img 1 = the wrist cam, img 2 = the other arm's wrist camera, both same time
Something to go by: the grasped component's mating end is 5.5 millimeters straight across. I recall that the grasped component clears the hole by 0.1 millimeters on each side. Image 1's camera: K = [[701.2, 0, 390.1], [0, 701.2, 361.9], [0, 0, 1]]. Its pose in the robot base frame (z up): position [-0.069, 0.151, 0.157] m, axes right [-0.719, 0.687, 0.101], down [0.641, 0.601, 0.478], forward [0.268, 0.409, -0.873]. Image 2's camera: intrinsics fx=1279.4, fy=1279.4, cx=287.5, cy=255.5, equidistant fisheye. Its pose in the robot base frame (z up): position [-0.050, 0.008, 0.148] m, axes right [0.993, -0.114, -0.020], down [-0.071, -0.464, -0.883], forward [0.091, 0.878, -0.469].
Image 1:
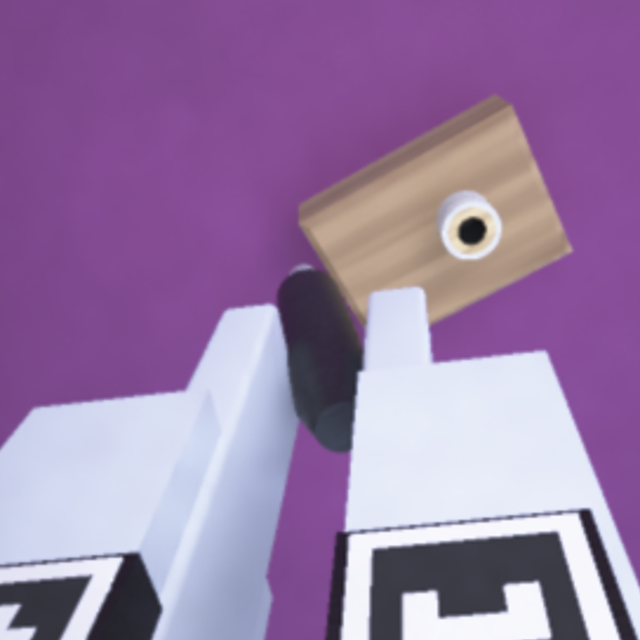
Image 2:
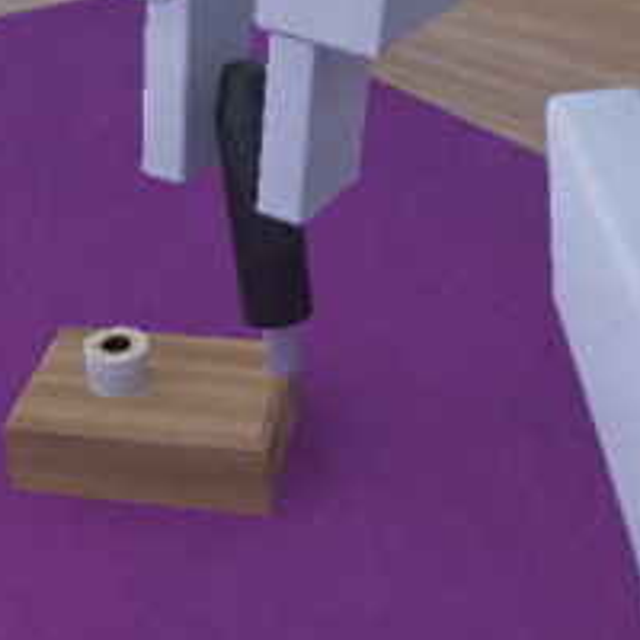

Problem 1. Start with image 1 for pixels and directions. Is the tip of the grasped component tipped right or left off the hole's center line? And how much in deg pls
left, 6 degrees
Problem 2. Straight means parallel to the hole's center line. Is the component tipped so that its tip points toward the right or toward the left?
Its tip points toward the left.
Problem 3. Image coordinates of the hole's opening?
(472, 231)
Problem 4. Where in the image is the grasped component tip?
(302, 277)
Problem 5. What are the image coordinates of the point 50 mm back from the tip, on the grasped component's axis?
(342, 417)
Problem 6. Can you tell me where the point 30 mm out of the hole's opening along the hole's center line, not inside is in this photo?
(511, 292)
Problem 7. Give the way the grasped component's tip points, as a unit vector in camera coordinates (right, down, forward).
[-0.21, -0.46, 0.86]
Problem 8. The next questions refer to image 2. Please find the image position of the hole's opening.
(115, 344)
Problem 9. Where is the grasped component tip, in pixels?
(285, 371)
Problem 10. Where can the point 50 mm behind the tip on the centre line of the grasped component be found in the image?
(247, 80)
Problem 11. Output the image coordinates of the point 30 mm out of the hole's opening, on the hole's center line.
(100, 190)
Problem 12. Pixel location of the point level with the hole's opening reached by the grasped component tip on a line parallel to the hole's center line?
(286, 387)
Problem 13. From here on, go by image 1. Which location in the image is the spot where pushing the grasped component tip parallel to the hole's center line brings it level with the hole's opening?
(302, 271)
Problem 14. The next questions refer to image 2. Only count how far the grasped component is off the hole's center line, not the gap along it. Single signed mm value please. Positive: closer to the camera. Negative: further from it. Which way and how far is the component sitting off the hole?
17
